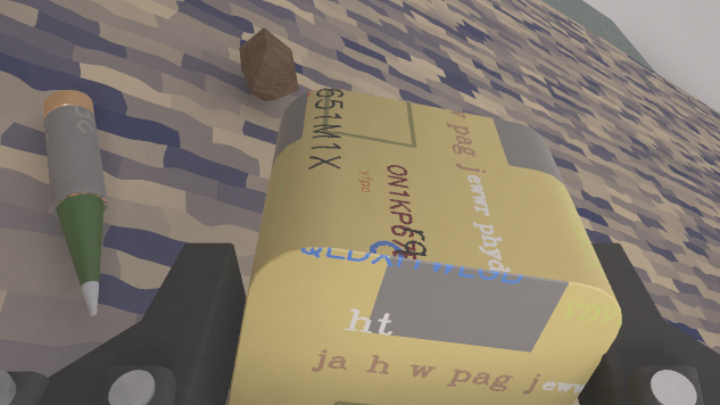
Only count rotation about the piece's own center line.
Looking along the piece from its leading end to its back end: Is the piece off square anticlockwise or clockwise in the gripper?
Anticlockwise
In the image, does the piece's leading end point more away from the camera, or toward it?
Away
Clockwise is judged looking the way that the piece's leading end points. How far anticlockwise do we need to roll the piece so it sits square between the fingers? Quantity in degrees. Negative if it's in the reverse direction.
14
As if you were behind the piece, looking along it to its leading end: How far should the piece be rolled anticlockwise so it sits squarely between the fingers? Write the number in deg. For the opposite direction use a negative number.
14
